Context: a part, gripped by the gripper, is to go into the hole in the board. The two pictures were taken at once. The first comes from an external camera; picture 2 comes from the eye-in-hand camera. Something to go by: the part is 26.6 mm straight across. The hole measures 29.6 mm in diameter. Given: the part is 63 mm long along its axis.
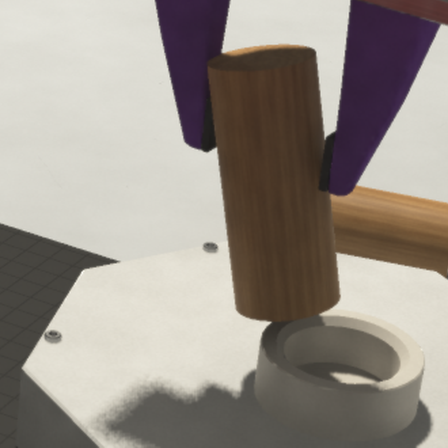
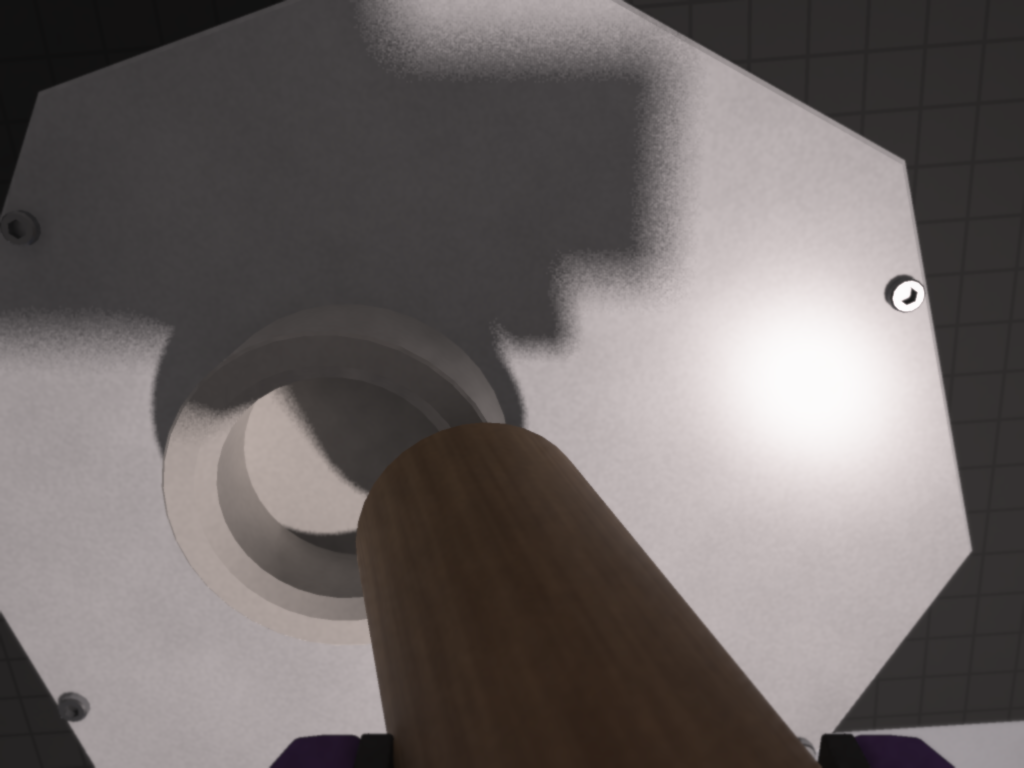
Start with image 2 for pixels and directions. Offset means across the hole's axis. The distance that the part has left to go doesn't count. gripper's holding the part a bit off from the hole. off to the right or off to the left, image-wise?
to the right

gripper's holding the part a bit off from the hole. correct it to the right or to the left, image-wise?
to the left

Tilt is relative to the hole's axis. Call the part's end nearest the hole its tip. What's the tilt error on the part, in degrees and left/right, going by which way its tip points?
14° left

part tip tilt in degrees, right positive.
-14
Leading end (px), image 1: (288, 301)
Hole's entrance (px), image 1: (343, 348)
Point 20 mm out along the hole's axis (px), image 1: (354, 277)
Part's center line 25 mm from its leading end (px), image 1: (277, 207)
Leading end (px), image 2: (476, 533)
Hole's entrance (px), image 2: (335, 500)
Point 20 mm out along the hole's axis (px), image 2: (293, 593)
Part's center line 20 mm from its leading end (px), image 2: (525, 640)
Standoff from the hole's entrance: 7 mm
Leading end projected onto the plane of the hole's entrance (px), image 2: (478, 506)
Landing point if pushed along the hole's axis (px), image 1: (284, 325)

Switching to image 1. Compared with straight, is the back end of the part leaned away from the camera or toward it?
Away from the camera

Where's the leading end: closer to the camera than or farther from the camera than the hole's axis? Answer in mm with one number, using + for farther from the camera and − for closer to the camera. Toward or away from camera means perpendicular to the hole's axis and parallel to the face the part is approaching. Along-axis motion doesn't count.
7

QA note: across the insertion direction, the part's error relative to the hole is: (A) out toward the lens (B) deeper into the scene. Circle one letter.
B
